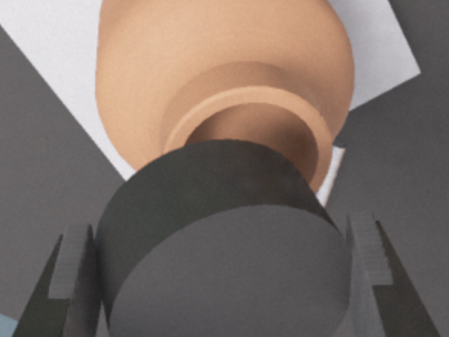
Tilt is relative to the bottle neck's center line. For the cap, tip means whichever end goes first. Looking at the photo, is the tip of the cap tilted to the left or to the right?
To the left.

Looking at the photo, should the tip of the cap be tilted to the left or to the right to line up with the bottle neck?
To the right.

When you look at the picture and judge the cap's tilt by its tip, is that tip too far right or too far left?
The tip is too far left.

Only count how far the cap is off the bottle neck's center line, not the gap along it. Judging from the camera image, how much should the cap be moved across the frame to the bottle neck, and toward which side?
12 mm toward the right

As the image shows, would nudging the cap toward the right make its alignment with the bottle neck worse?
No

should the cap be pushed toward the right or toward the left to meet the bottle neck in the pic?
toward the right
